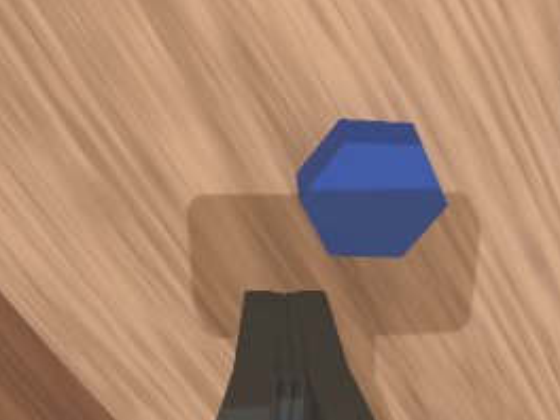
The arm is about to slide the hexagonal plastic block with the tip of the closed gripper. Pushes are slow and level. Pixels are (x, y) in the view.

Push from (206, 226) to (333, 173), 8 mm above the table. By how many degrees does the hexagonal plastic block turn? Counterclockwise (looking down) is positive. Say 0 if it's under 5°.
-29
